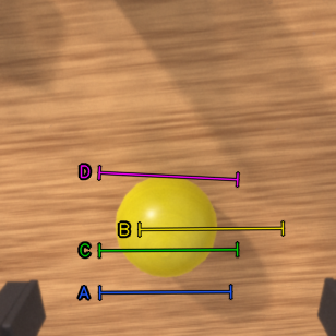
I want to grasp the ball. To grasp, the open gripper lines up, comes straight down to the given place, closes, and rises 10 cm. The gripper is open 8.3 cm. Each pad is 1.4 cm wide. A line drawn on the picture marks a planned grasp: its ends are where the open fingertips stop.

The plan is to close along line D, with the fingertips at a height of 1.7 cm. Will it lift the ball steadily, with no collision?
No.
